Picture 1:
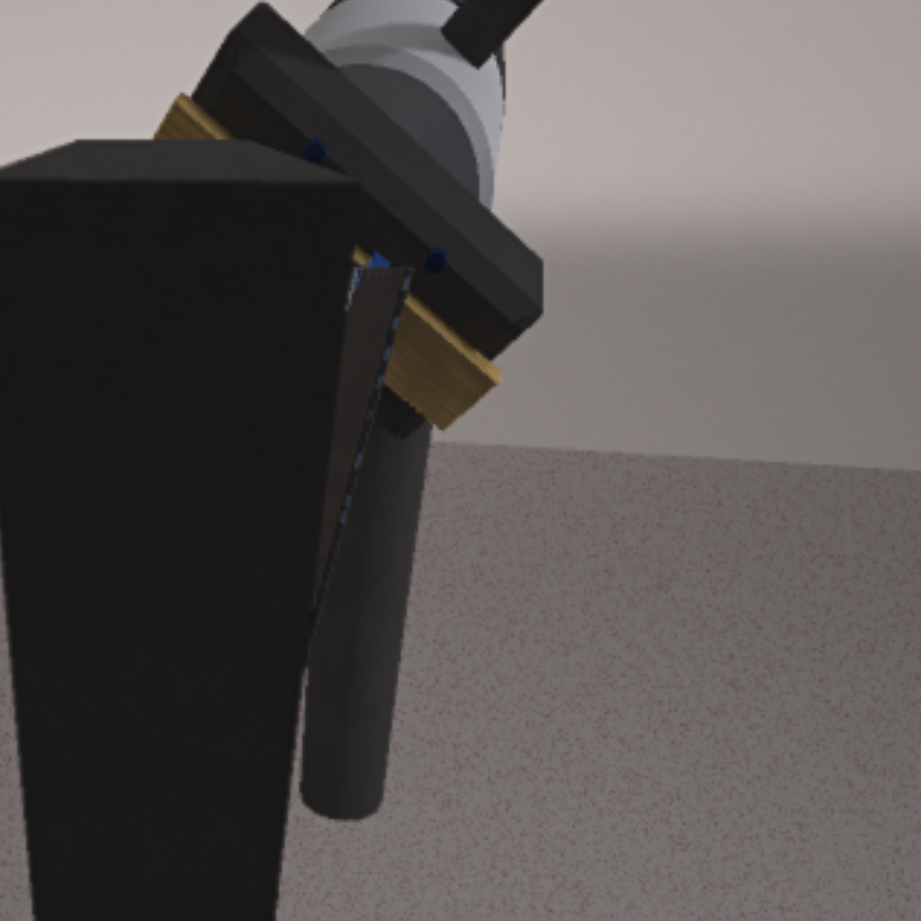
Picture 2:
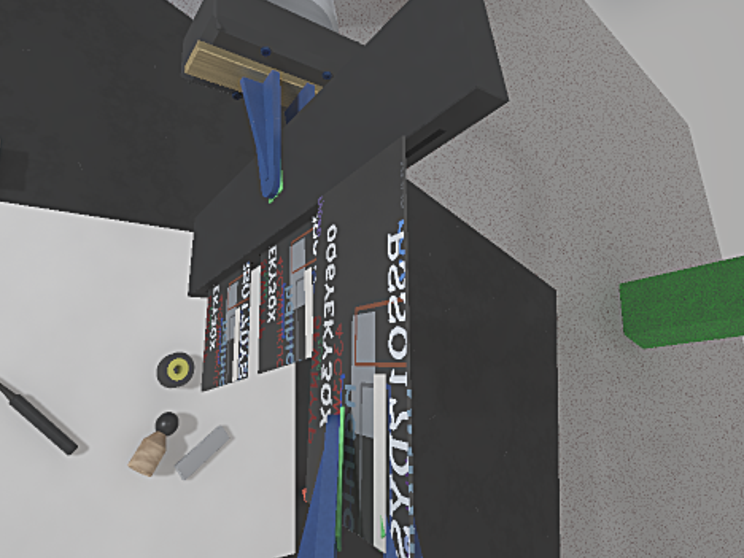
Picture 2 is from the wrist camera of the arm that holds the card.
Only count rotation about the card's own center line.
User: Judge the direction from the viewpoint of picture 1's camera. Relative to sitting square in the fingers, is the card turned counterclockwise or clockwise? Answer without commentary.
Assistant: Counterclockwise
